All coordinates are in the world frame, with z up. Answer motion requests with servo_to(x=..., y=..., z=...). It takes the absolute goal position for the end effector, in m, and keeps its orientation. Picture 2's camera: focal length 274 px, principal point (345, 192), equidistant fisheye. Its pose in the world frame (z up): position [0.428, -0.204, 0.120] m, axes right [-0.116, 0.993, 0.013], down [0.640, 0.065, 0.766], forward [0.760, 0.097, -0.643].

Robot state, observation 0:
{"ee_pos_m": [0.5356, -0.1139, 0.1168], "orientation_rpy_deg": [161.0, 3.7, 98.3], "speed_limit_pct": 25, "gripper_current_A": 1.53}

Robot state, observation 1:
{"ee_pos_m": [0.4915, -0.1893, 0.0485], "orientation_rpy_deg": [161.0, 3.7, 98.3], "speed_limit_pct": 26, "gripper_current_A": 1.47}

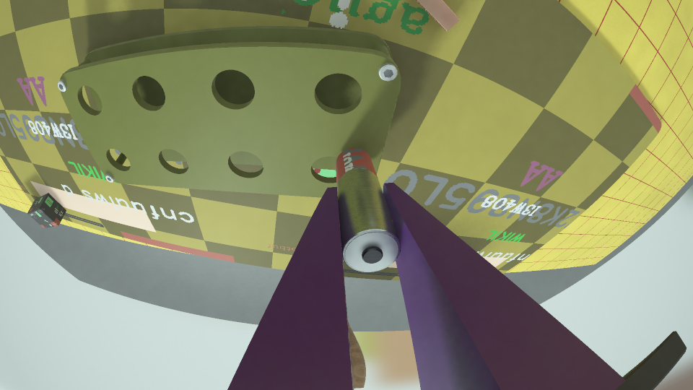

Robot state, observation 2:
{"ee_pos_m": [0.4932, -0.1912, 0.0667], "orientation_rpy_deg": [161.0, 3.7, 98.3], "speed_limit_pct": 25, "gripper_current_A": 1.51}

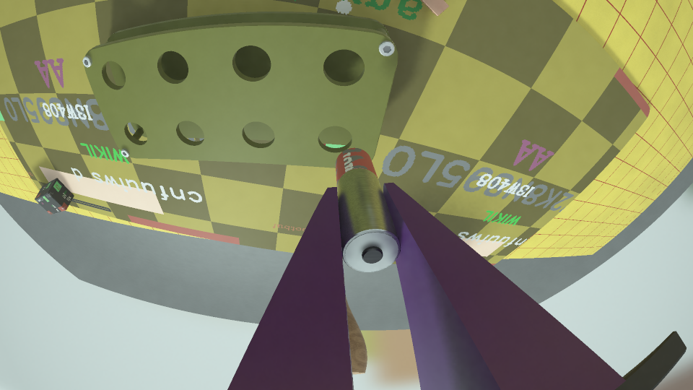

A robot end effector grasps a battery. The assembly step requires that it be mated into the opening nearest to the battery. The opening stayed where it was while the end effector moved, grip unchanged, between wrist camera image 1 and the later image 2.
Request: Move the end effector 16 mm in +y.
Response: servo_to(x=0.4932, y=-0.1752, z=0.0667)
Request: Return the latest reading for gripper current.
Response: 1.51 A
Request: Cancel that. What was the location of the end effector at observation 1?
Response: [0.4915, -0.1893, 0.0485]
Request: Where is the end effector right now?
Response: [0.4932, -0.1912, 0.0667]
